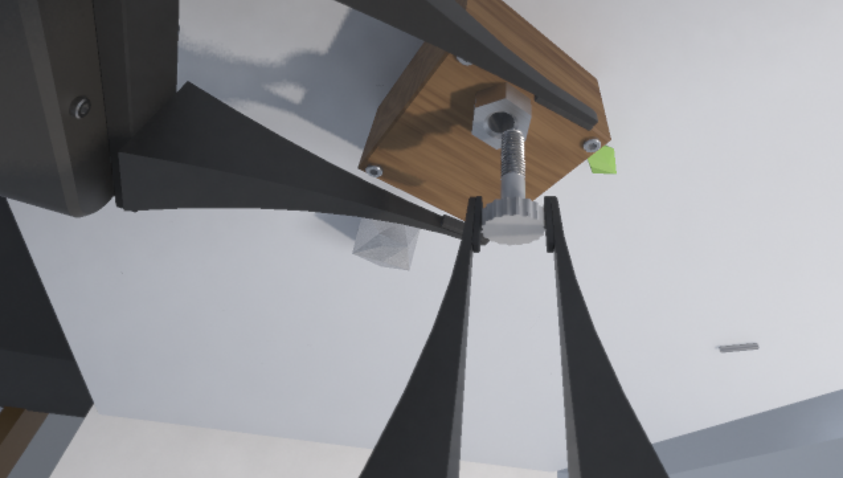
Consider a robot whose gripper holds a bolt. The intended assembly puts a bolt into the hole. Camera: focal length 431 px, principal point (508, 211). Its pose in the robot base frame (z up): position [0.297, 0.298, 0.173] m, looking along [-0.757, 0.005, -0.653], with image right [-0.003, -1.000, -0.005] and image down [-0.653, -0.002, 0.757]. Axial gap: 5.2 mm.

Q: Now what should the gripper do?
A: Tilt the bolt's back end 10° closer to the camera, pivoting on its tip. Move the bolt 0.39 cm left and 0.06 cm closer to the camera. Then guide it straight in.

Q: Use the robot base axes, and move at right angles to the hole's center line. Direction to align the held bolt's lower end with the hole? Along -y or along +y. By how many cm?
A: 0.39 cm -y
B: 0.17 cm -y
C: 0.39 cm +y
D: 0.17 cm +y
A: C

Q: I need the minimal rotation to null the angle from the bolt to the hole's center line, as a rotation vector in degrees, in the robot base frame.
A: [0, 10, 0]
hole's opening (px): (501, 125)
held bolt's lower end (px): (512, 136)
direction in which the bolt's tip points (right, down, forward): [0.00, -0.86, 0.51]
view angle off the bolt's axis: 49°
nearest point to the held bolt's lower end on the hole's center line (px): (500, 134)
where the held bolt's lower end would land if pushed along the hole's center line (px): (512, 126)
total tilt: 10°
